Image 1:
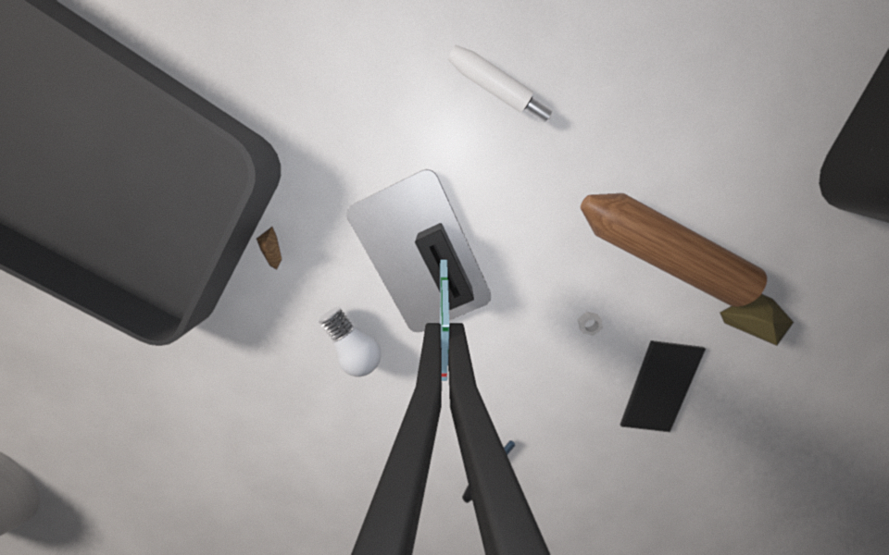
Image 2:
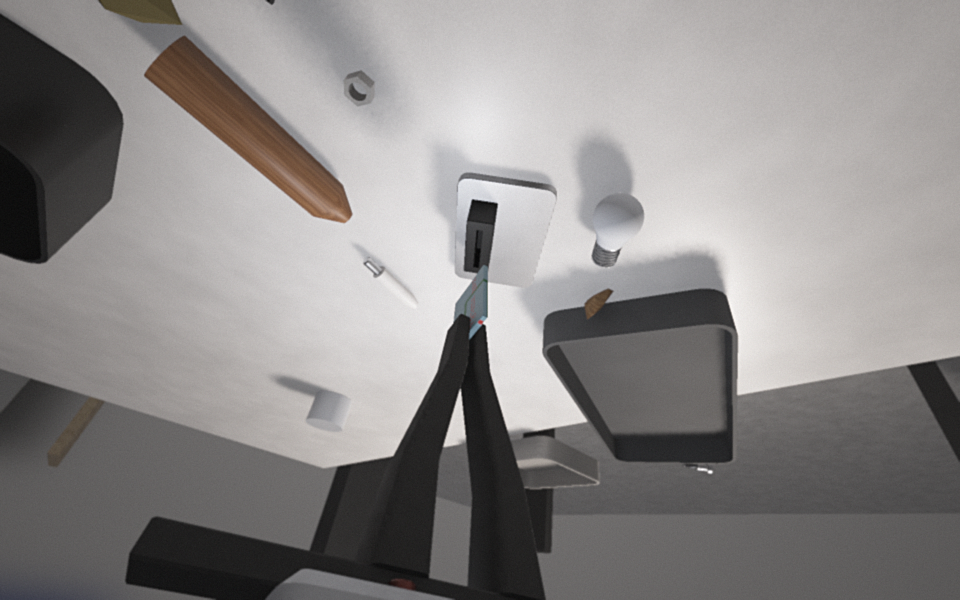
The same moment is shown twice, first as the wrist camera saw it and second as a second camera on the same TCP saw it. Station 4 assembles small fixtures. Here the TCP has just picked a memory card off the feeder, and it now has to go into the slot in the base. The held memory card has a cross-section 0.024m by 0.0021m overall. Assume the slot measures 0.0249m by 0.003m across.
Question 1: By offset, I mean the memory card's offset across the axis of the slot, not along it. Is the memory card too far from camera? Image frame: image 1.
No
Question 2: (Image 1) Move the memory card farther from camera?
Yes
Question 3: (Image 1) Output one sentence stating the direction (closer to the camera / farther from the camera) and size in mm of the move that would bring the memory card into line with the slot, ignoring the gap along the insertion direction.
Move it 1.0 mm farther from the camera.
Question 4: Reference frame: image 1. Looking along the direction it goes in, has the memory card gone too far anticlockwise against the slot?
No
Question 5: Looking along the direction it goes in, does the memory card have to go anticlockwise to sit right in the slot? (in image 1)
Yes
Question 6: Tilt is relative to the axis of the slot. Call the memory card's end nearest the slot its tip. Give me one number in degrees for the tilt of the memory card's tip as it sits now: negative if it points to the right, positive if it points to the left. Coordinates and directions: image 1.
+2.3°
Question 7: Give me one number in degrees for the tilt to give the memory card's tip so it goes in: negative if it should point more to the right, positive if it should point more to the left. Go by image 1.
-2.3°
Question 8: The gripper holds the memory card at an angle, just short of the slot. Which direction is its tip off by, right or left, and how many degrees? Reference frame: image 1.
Left, 2.3 degrees
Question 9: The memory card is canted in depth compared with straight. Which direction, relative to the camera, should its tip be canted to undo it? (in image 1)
Away from the camera
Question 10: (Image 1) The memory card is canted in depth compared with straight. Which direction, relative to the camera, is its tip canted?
Toward the camera
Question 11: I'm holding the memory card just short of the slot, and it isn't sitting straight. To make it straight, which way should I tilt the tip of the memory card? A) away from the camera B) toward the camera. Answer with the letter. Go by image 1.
A
